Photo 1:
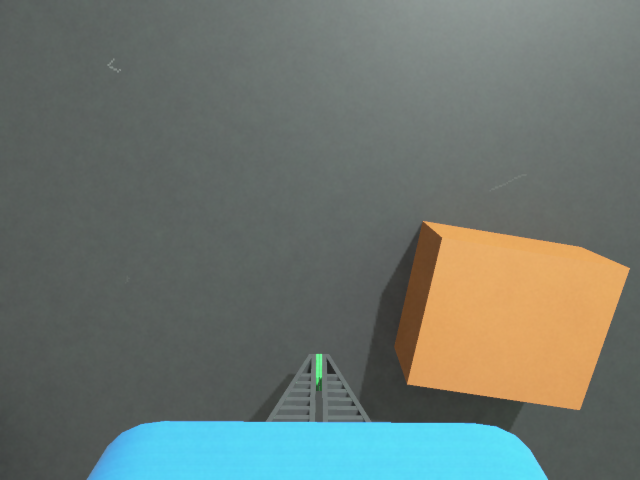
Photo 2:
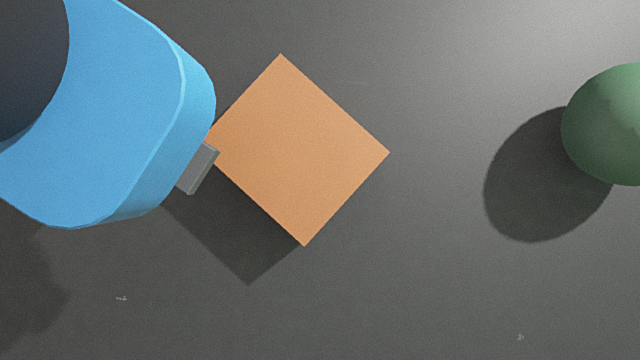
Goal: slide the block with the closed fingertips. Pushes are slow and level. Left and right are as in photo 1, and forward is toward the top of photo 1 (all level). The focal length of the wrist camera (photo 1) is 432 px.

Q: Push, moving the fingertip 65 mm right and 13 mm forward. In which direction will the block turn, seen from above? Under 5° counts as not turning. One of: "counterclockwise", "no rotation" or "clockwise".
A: counterclockwise

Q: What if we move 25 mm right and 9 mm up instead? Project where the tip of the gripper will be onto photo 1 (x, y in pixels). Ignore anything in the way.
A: (387, 373)
